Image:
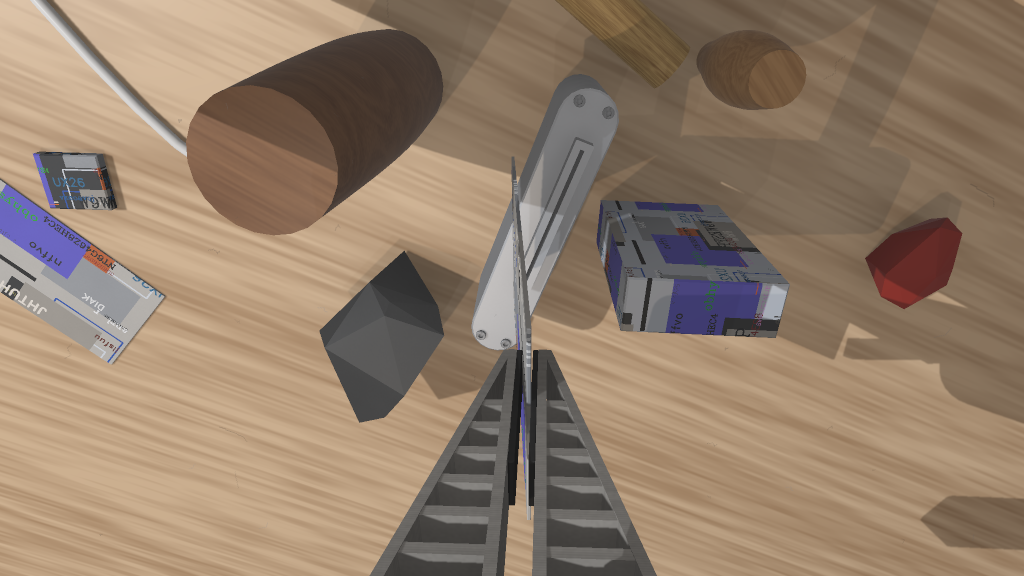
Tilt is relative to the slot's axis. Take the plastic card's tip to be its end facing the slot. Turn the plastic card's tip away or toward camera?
away

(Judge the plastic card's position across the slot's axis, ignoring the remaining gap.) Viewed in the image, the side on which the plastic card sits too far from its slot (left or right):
Left

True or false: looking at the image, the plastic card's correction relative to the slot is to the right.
True

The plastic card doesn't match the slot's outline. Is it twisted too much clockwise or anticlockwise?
anticlockwise

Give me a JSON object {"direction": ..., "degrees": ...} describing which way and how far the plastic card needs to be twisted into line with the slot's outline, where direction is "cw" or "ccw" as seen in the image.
{"direction": "cw", "degrees": 22}

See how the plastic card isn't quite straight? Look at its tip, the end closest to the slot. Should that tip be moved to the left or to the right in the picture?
Right

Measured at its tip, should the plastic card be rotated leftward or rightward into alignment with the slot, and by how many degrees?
Rightward, 3°

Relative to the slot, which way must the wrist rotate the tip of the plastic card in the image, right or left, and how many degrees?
Right, 3 degrees

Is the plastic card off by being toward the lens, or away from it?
Toward the lens, 3 mm.
